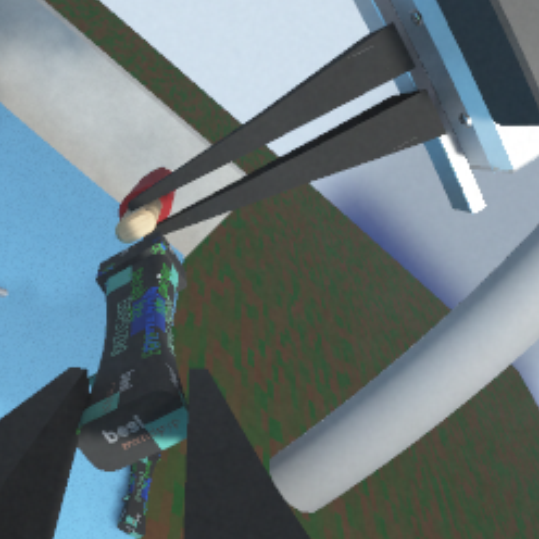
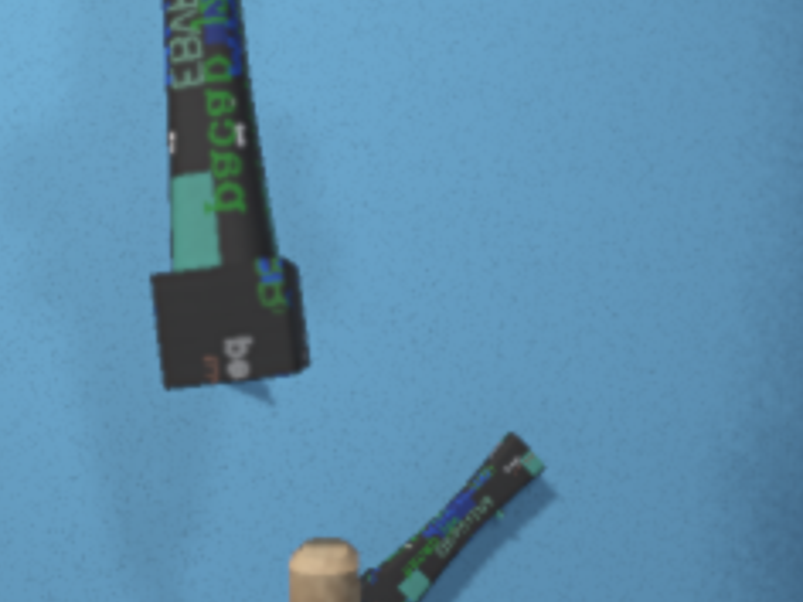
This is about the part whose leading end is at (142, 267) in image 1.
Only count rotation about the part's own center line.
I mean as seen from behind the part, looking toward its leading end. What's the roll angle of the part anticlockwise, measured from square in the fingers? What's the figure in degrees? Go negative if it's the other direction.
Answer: 29

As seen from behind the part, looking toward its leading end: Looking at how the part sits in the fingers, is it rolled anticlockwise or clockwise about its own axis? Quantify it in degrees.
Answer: 29° anticlockwise

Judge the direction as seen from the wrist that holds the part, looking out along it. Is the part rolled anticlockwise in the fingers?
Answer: yes

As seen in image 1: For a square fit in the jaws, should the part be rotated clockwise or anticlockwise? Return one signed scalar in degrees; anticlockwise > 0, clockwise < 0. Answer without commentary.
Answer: -29
